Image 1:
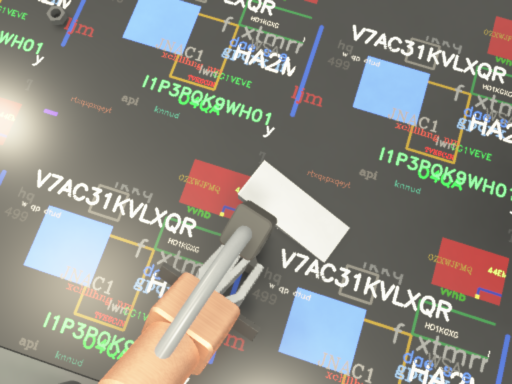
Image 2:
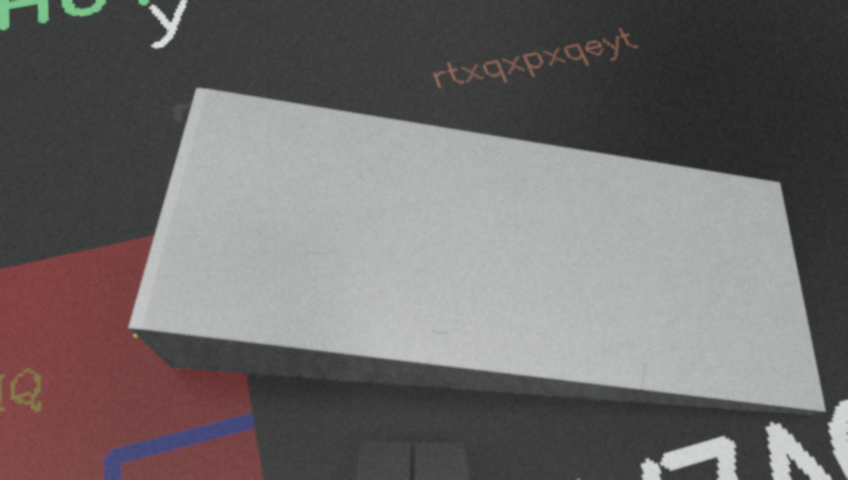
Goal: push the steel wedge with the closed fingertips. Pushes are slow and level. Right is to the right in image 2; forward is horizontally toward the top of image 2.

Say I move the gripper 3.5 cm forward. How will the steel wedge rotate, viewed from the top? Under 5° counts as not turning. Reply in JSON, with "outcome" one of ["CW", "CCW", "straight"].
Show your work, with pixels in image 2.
The push goes from [412, 470] to [416, 273].
In image 2, it goes mostly up.
The center of mass is at [420, 250]. Projected to the push's height, it's at [419, 254].
The push's line passes through the center of mass.
Pushing up, through the center of mass, slides it with almost no turn.
Answer: {"outcome": "straight"}
